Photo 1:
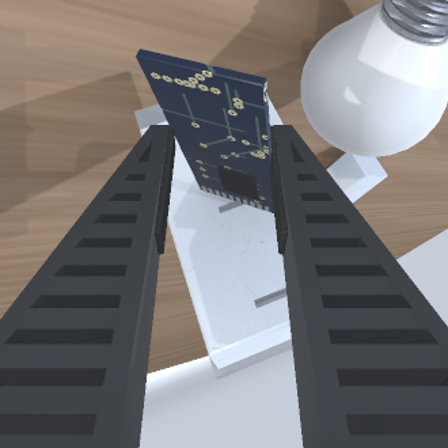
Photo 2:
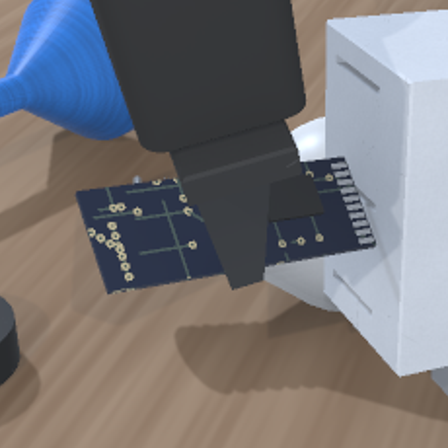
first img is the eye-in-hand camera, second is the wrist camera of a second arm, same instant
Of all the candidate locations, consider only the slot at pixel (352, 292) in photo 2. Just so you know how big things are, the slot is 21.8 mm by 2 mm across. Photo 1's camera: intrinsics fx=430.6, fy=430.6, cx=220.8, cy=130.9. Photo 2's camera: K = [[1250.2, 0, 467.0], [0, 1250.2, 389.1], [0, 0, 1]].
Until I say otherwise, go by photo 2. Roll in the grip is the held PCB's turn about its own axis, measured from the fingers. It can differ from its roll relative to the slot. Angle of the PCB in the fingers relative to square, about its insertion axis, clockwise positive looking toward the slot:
+21°
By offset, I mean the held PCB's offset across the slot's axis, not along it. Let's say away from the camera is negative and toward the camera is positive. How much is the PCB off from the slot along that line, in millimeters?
+16.7 mm
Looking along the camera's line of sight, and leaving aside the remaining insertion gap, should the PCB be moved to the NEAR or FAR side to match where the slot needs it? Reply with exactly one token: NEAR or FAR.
FAR
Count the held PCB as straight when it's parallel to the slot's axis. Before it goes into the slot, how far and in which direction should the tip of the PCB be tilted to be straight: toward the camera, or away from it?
6° toward the camera
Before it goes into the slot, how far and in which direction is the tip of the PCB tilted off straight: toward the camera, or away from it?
6° away from the camera
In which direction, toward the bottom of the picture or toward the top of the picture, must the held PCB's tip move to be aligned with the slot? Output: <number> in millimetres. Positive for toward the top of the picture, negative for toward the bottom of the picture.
-19.7
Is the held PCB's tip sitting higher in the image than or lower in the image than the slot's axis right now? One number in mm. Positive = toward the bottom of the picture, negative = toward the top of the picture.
-19.7
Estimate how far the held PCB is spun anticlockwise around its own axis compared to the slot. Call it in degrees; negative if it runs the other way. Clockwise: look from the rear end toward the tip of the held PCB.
-41
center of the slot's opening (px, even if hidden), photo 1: [223, 124]
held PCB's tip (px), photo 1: [237, 199]
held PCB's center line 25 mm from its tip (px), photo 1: [226, 160]
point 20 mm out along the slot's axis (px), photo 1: [219, 82]
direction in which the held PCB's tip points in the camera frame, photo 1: [0.14, 0.48, 0.87]
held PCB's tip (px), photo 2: [359, 201]
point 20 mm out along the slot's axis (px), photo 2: [270, 308]
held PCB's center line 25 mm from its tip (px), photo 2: [255, 217]
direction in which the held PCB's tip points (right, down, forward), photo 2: [0.82, -0.21, 0.53]
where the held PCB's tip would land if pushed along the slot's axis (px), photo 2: [364, 201]
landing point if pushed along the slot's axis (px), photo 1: [237, 200]
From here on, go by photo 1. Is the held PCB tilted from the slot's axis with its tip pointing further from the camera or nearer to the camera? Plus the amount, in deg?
4° further
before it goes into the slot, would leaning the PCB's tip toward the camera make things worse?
no
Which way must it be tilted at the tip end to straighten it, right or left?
left
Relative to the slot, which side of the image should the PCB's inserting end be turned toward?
Left
